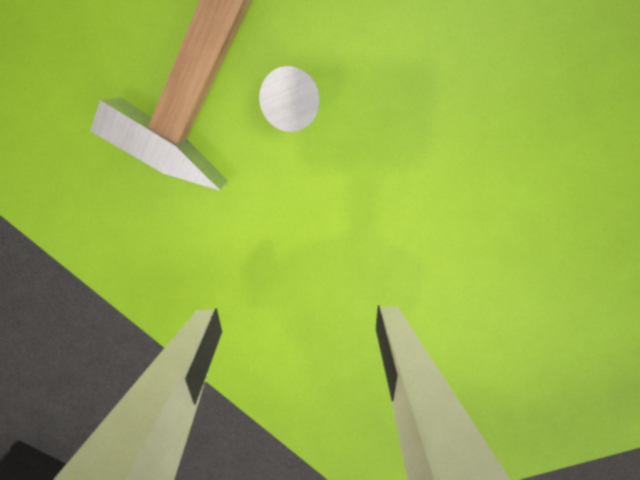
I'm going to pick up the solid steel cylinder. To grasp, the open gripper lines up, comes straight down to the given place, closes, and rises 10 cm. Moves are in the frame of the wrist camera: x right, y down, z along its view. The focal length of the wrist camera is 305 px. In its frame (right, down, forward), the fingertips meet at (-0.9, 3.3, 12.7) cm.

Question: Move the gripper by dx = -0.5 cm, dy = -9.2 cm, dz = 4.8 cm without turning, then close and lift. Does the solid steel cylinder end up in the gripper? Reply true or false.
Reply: false

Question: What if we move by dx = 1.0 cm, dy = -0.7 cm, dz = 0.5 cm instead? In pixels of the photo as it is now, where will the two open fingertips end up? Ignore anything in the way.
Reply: (247, 300) and (397, 298)

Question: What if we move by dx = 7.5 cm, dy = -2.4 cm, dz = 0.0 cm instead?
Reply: (399, 261) and (556, 258)

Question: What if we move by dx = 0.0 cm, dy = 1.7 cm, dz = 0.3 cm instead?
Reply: (222, 358) and (375, 356)

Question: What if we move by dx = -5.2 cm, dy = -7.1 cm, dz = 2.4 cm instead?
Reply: (130, 163) and (261, 161)

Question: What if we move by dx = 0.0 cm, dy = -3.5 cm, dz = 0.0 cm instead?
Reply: (220, 236) and (376, 233)

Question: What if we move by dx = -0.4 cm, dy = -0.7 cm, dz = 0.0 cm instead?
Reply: (211, 302) and (367, 300)

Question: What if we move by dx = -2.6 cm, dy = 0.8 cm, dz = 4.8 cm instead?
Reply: (202, 312) and (315, 310)

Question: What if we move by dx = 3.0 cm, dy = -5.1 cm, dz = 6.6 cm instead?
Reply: (301, 211) and (403, 209)
